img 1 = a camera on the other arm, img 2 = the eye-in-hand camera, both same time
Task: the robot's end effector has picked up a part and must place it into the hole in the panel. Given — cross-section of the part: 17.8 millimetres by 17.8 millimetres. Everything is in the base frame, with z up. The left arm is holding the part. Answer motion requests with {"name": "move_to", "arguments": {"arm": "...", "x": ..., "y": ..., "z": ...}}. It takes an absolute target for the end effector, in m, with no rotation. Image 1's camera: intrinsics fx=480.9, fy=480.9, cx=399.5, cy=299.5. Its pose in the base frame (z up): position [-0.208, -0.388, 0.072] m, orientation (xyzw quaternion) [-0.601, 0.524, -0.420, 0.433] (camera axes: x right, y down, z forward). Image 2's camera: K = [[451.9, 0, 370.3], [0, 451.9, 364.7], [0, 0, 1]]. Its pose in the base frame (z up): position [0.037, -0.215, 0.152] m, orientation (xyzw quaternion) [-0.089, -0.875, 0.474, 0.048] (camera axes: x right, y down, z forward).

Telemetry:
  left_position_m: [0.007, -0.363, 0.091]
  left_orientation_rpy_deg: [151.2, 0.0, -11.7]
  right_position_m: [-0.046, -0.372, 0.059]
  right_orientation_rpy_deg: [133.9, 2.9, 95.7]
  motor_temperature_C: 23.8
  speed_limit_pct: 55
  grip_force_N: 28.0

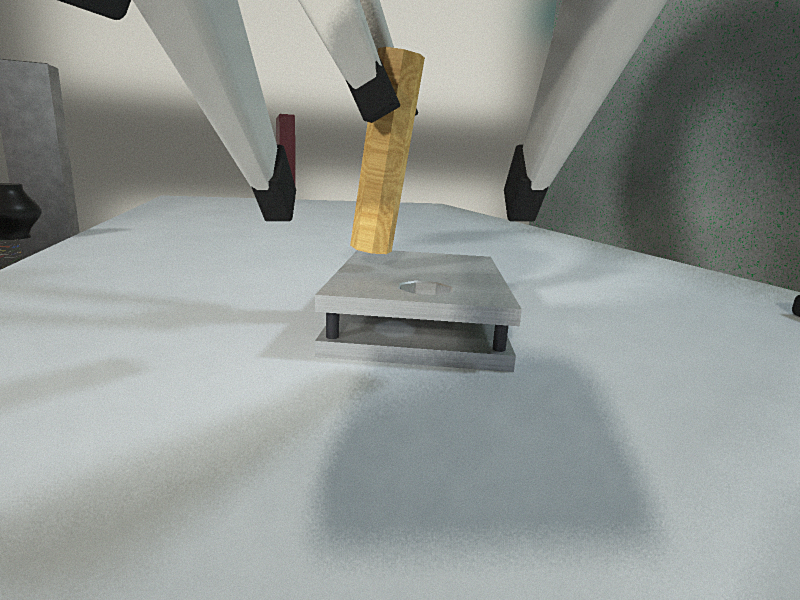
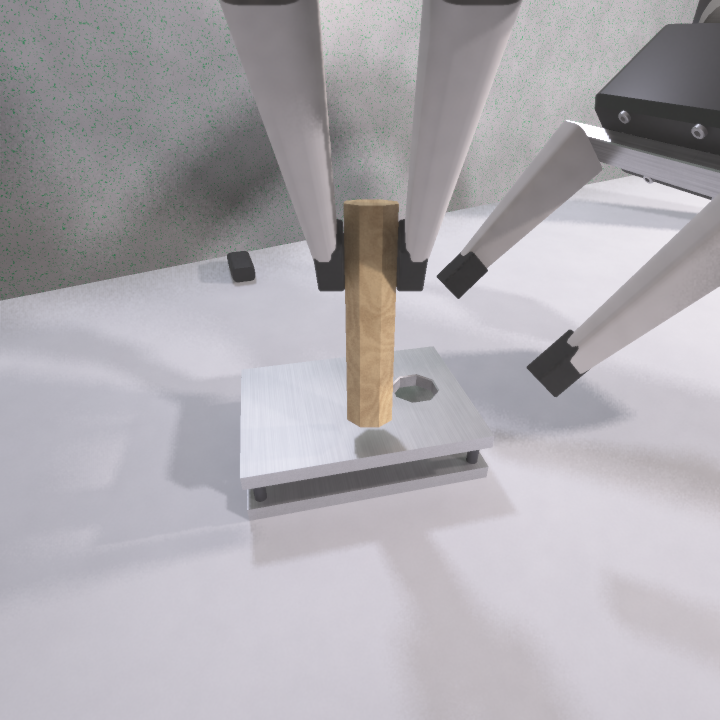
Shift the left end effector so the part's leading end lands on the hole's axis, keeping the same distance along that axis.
{"name": "move_to", "arguments": {"arm": "left", "x": -0.021, "y": -0.390, "z": 0.091}}
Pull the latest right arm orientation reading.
[133.9, 2.9, 95.7]
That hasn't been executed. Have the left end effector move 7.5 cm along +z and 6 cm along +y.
{"name": "move_to", "arguments": {"arm": "left", "x": 0.007, "y": -0.303, "z": 0.166}}
